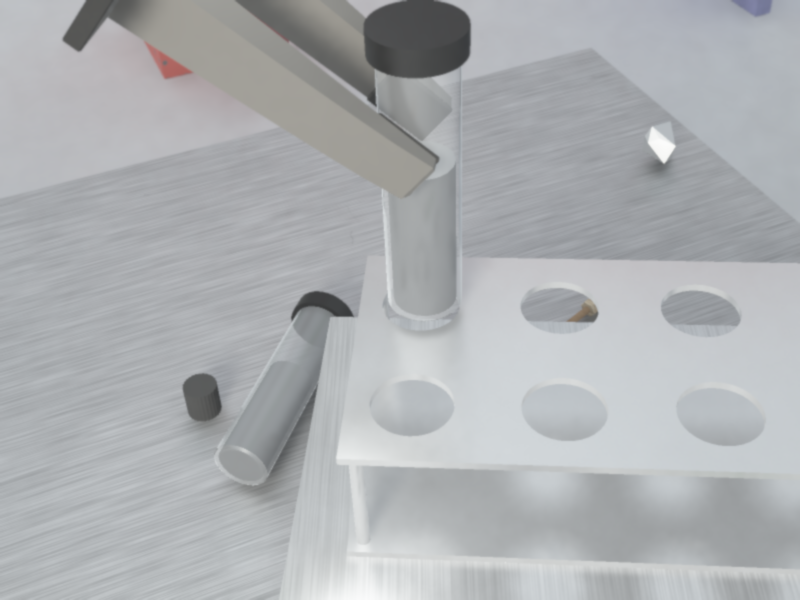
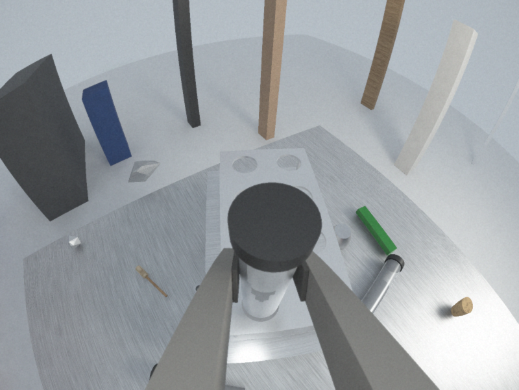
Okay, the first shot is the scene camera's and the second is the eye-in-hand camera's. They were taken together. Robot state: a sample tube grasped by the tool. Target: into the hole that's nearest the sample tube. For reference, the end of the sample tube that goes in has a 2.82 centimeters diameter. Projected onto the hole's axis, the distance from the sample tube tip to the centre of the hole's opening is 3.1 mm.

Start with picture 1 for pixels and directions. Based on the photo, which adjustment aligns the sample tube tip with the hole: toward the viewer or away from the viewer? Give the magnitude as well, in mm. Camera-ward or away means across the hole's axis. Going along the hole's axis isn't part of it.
0 mm
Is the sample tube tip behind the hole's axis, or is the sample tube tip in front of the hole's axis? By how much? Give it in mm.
0 mm
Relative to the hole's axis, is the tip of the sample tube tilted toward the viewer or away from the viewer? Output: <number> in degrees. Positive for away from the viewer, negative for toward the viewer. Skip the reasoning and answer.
0.0
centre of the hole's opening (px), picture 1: [421, 304]
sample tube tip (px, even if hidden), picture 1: [425, 298]
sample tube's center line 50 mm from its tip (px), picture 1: [421, 191]
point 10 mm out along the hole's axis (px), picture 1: [420, 284]
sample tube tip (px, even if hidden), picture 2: [260, 300]
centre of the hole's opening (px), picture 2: [260, 303]
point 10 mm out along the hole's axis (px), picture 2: [261, 300]
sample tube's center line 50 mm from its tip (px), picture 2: [264, 279]
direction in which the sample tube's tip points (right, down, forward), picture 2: [-0.04, 0.64, 0.76]
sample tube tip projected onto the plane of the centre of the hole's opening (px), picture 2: [260, 301]
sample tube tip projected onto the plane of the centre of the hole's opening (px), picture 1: [425, 304]
